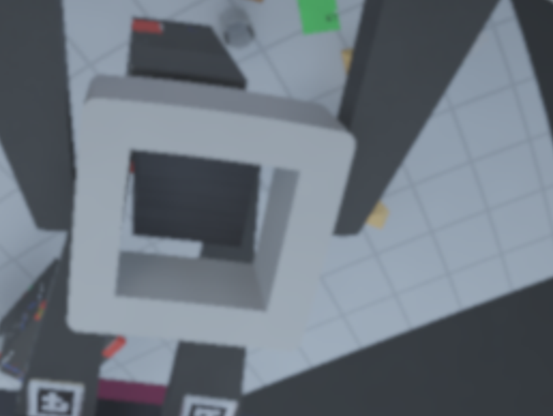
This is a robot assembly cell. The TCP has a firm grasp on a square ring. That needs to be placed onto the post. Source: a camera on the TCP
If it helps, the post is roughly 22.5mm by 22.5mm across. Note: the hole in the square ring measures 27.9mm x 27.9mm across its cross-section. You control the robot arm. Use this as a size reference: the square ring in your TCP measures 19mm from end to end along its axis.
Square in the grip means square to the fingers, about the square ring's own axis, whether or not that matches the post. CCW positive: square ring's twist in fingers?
-6.1°
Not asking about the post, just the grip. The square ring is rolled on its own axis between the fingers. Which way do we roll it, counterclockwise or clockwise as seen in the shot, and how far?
Counterclockwise, 6.1°
